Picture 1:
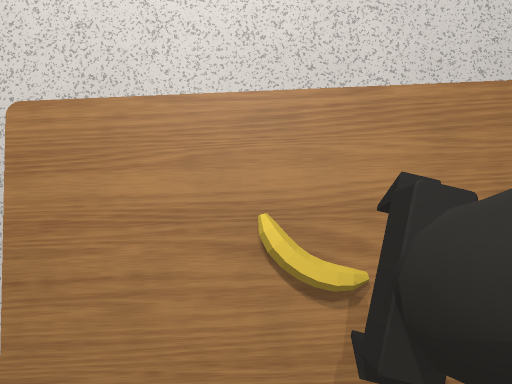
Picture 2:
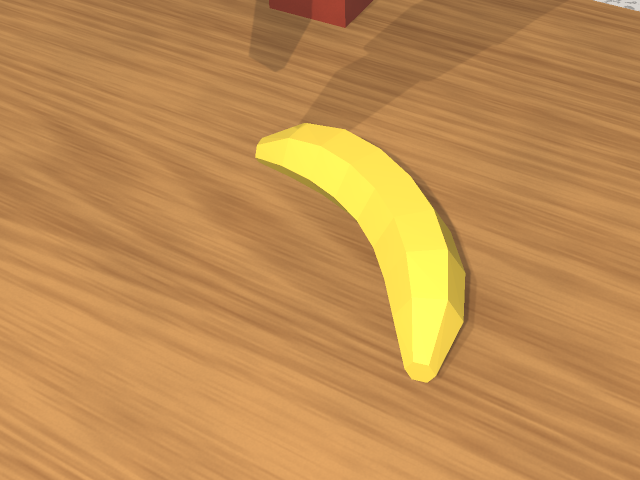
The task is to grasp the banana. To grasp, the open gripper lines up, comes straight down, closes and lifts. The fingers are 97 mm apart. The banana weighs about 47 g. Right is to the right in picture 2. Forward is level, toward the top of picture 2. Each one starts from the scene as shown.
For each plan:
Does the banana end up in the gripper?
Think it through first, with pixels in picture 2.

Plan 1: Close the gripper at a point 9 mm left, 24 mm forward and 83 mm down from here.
Open fingertips: (159, 165) and (351, 62)
Their height above the table: 19 mm
Way in: clear.
Between the pads: nothing. They close 7 mm short of it.
Answer: No.

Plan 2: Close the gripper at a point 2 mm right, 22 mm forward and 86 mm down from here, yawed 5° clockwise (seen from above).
Open fingertips: (181, 169) and (384, 75)
Their height above the table: 16 mm
Way in: clear.
The fingers overlap it by 2 mm from their tips.
They meet a corner or a slope.
That's too steep for friction to hold.
Answer: No.
